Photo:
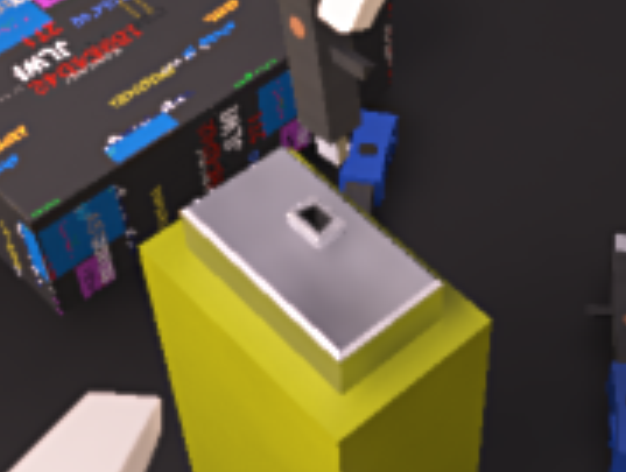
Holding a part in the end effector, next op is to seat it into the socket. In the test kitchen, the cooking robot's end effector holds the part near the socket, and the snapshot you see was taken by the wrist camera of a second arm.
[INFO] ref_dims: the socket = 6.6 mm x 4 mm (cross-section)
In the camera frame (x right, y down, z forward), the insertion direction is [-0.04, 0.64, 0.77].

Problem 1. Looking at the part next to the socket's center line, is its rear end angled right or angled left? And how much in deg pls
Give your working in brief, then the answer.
Tip at (335, 155)
30 mm back along its center line: (317, 34)
If it were straight, that would be at (329, 42)
The difference has a component of 10.9 px left
At about 5.69 px/mm, that's 10.9 / 5.69 = 1.9 mm
Its rear end leans asin(1.9 / 30) = 4° that way, so its tip points right
So: left, 4°
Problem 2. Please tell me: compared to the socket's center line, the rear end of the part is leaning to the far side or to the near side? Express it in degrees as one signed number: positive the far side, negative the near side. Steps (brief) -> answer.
If it were straight, the part would be seen about 42° from end-on
It's seen about 47° from end-on
Its rear end leans 47 - 42 = 5° to the far side, so its tip points to the near side
So: 5
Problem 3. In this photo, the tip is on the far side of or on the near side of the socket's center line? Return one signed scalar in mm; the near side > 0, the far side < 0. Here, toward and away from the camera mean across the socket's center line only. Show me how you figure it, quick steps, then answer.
Tip at (335, 155), socket at (315, 216)
Gap along the axis ≈ 13.2 mm
Pushed straight in, it lands at (337, 199)
Its miss has a component of 15.9 px to the far side
Scale that way ≈ 3.86 px/mm
Offset = 15.9 / 3.86 = 4.1 mm
So: -4.1
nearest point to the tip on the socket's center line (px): (312, 173)
